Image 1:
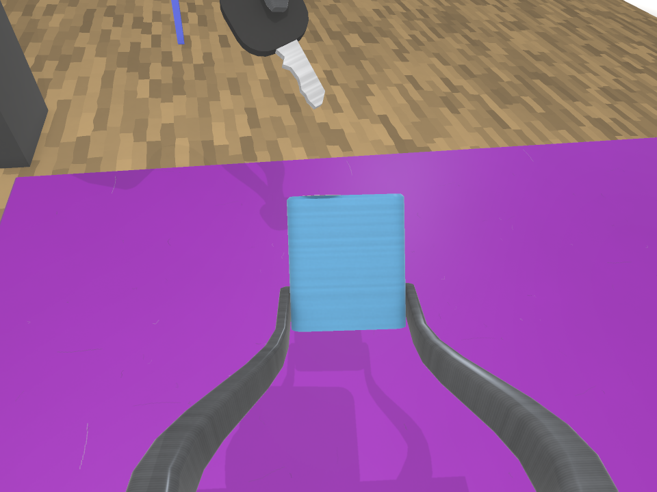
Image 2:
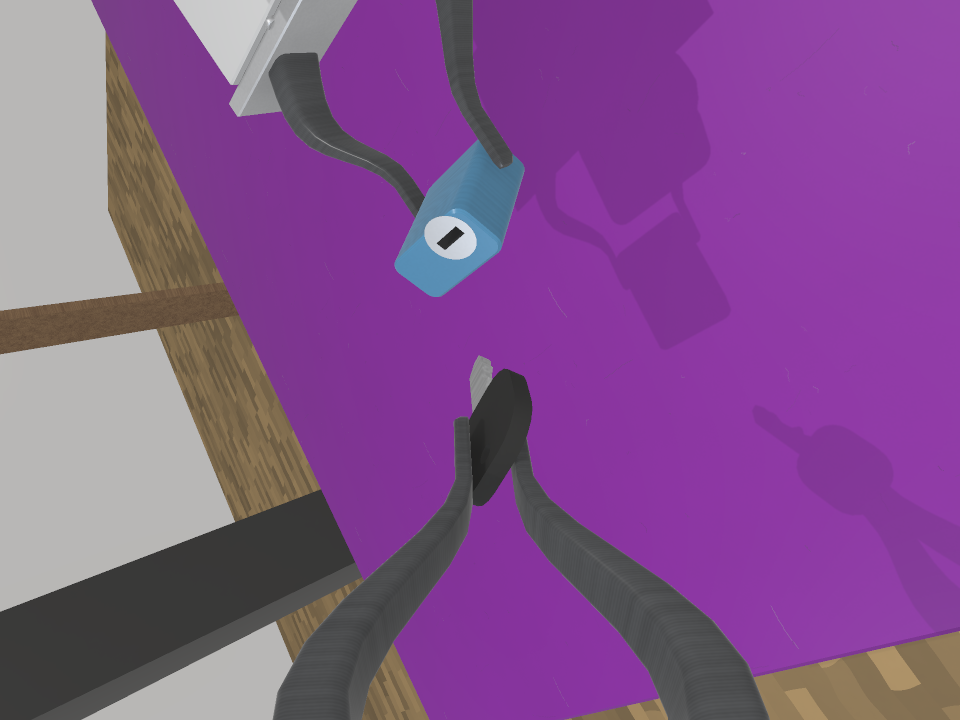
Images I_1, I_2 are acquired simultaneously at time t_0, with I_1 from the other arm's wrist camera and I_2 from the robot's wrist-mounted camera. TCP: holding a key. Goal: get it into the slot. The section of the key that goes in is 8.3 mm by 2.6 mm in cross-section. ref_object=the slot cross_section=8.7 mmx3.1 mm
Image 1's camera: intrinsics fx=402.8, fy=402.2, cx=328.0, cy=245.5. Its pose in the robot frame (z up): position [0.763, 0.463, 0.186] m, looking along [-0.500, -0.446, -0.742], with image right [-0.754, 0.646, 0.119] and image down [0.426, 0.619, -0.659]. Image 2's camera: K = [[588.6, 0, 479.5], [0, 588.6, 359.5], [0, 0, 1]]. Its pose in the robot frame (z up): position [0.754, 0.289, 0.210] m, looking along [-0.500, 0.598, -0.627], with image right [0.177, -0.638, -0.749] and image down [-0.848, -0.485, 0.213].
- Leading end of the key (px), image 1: (318, 106)
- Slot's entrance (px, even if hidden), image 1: (321, 196)
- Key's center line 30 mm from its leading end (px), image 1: (269, 19)
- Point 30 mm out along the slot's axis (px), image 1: (318, 86)
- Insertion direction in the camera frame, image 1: [0.03, 1.00, 0.08]
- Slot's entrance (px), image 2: (450, 238)
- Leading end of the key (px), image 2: (481, 361)
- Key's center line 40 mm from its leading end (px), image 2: (494, 456)
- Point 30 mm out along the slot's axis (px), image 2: (418, 318)
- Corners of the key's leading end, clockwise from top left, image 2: (478, 355), (488, 359), (483, 367), (474, 363)
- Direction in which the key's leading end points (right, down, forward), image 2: [-0.06, -0.44, 0.90]
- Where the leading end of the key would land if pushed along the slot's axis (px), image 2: (503, 280)
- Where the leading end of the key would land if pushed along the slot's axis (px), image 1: (320, 199)
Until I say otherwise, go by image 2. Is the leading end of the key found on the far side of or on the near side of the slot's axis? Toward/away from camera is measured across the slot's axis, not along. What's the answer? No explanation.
Far side
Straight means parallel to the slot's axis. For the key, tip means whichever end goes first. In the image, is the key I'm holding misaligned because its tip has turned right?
No
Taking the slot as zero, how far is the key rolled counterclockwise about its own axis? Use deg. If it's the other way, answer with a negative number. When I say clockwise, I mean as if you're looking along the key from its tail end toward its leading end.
15
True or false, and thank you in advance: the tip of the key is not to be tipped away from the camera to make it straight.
True
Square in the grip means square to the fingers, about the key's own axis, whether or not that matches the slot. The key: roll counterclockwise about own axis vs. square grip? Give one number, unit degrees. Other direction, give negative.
-27
